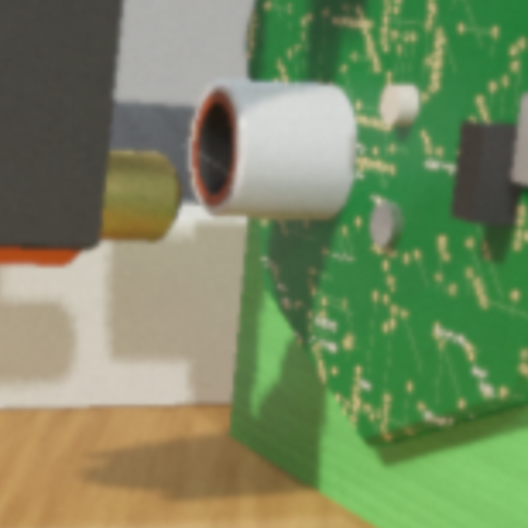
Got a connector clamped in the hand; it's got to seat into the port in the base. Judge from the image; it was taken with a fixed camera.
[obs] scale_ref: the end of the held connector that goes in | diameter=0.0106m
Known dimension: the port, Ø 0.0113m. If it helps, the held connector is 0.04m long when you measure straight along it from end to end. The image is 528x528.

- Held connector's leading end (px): (166, 198)
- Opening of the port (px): (215, 149)
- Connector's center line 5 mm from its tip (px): (130, 196)
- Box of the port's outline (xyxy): [196, 101, 233, 196]
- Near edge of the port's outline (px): (233, 149)
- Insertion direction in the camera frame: [0.93, -0.04, 0.36]
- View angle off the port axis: 67 degrees
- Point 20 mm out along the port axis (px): (59, 143)
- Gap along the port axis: 6.1 mm
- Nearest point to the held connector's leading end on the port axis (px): (168, 147)
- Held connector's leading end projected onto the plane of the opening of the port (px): (212, 200)

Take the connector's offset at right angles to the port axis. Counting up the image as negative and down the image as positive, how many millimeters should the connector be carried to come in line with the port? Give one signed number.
-6.1 mm

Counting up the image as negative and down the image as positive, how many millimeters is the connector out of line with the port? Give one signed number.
+6.1 mm

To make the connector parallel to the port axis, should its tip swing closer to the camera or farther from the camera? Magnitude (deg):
Closer, 7 degrees
